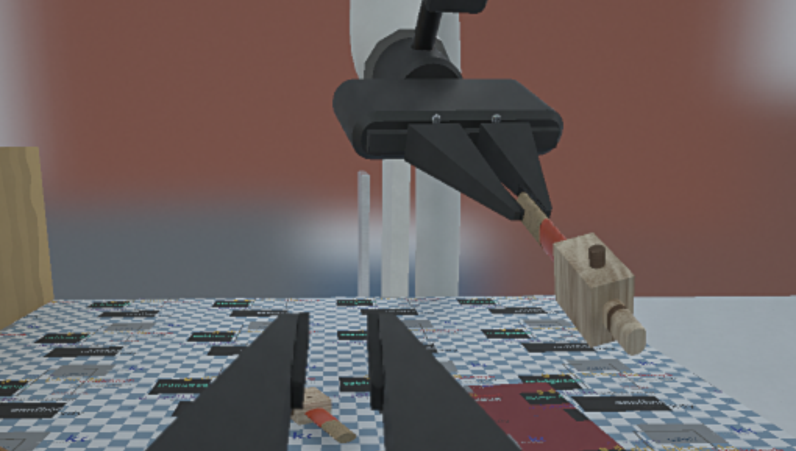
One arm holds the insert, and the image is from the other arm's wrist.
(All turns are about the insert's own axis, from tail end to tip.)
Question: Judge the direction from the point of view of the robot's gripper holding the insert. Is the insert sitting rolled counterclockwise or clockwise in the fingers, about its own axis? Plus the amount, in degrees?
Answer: 15° clockwise

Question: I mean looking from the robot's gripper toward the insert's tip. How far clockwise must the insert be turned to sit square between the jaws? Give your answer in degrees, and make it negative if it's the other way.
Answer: -15
